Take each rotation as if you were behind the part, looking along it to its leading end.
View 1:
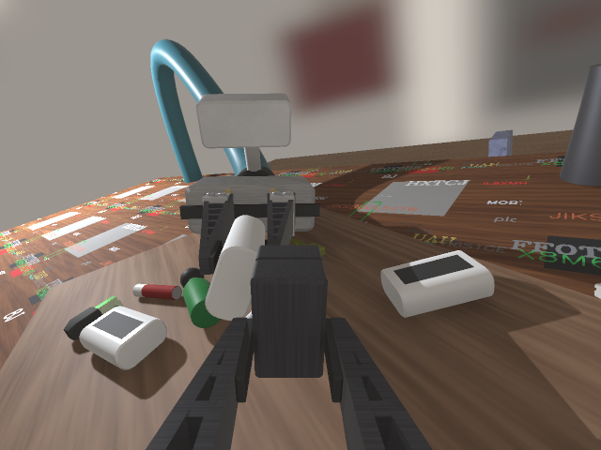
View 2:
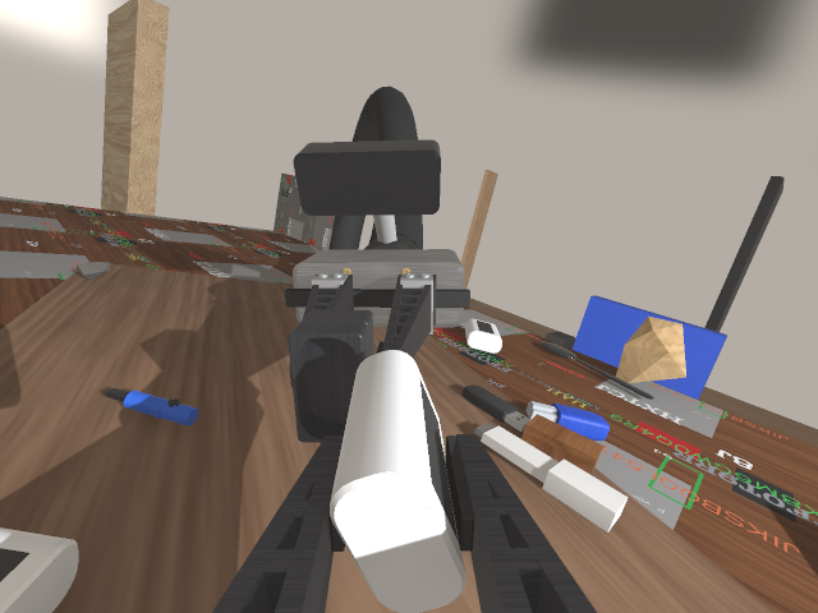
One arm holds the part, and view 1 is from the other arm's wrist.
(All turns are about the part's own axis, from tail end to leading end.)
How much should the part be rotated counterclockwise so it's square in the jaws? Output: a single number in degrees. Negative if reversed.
-20

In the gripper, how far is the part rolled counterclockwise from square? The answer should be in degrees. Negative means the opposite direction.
20
